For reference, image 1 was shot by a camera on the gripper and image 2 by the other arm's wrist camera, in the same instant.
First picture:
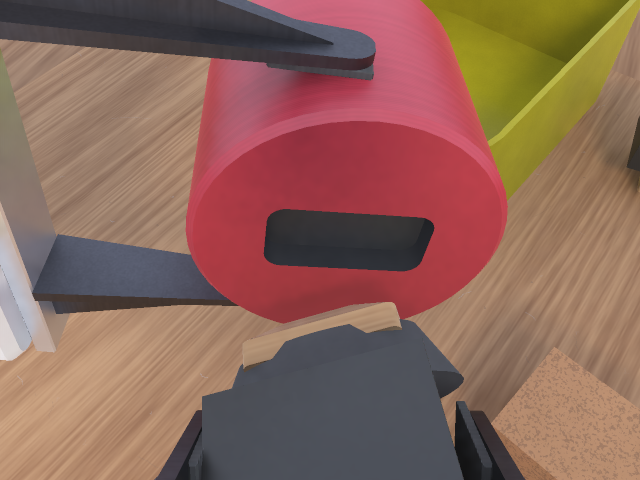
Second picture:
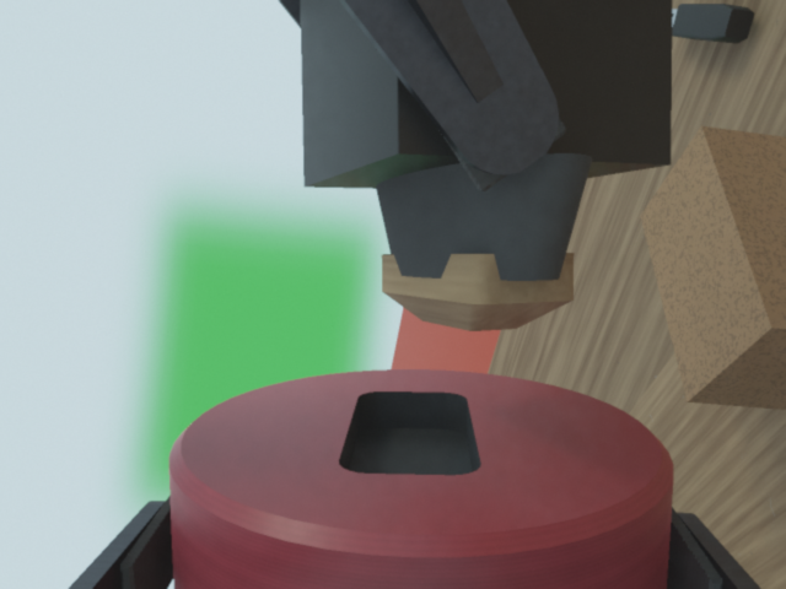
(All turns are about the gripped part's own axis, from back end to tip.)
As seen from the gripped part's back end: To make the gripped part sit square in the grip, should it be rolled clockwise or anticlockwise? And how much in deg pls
15° clockwise
